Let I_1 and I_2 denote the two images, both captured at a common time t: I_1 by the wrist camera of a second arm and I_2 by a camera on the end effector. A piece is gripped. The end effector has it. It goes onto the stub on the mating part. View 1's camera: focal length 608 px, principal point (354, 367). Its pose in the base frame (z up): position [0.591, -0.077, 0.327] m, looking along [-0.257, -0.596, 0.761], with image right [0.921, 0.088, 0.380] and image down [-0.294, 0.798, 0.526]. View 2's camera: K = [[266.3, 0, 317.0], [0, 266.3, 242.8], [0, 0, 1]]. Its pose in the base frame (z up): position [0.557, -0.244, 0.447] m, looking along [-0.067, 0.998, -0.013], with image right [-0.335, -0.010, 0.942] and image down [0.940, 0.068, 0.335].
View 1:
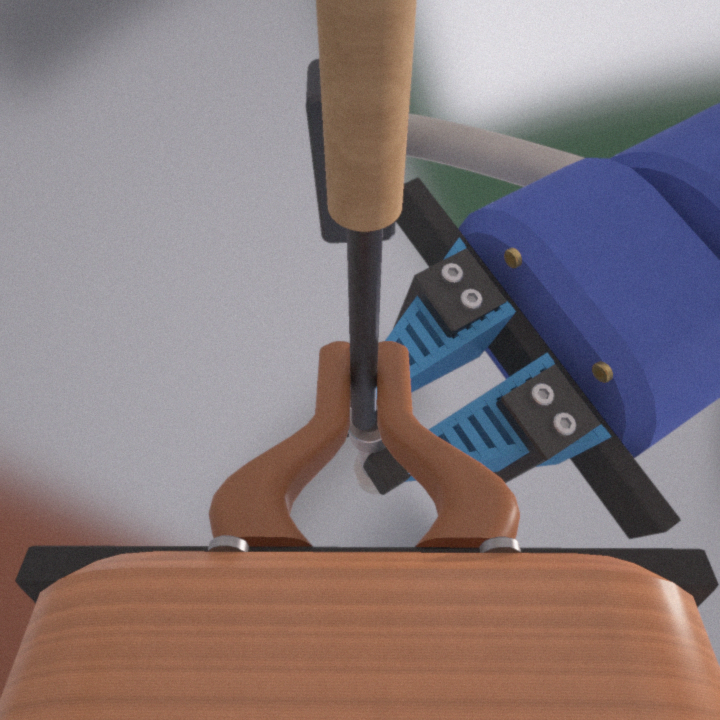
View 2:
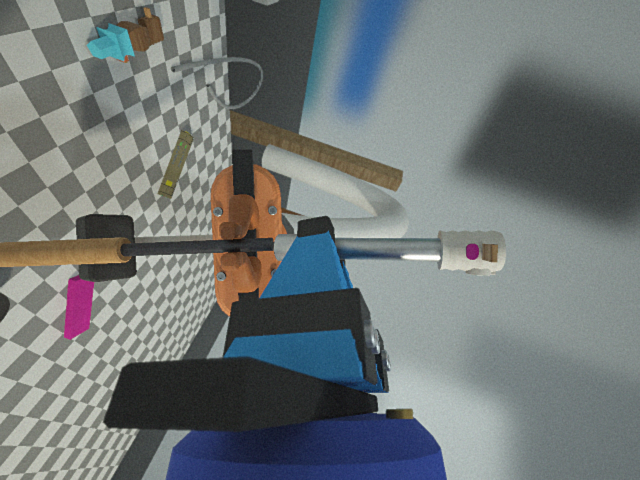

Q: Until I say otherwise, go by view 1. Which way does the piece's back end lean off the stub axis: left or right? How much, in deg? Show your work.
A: Leading end at (369, 419)
30 mm back along its center line: (372, 449)
If it were straight, that would be at (367, 476)
The difference has a component of 4.4 px right
At about 3.88 px/mm, that's 4.4 / 3.88 = 1.1 mm
Its back end leans asin(1.1 / 30) = 2° that way, so its leading end points left
=> 2° right
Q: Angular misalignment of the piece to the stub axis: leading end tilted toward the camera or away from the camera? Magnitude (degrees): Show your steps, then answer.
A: Leading end at (369, 419)
30 mm back along its center line: (372, 449)
If it were straight, that would be at (367, 476)
The difference has a component of 26.0 px away from the camera
At about 3.56 px/mm, that's 26.0 / 3.56 = 7.3 mm
Its back end leans asin(7.3 / 30) = 14° that way, so its leading end points toward the camera
=> 14° toward
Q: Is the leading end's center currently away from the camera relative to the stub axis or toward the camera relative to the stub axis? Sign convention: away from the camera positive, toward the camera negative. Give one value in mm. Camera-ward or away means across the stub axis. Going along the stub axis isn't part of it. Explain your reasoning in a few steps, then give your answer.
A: View 1: leading end at (369, 419), stub at (363, 419)
View 2: leading end at (279, 247), stub at (272, 244)
Let g be the gap along the axis, d the offset away from view 1's camera, and s the offset to the right in view 1
s ≈ 1.2 mm
In view 1 it looks 0.1 mm out along the axis: 0.48 g - 0.87 d + 0.01 s = 0.1
In view 2 it looks 2.3 mm out along the axis: 0.98 g - 0.2 d + 0.01 s = 2.3
Solving: g = 2.6 mm, d = 1.3 mm
=> 1.3
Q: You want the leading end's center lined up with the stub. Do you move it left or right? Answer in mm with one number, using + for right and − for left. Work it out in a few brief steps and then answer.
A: Leading end at (369, 419), stub at (363, 419)
Gap along the axis ≈ 2.7 mm
Pushed straight on, it lands at (369, 413)
Its miss has a component of 5.8 px right
Scale that way ≈ 4.76 px/mm
Offset = 5.8 / 4.76 = 1.2 mm
=> -1.2
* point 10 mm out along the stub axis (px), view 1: (363, 441)
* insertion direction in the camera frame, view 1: [-0.01, -0.56, -0.83]
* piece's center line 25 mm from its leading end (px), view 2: (345, 248)
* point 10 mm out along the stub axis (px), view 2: (299, 243)
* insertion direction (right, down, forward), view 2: [-1.00, 0.04, 0.04]
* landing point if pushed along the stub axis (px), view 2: (271, 247)
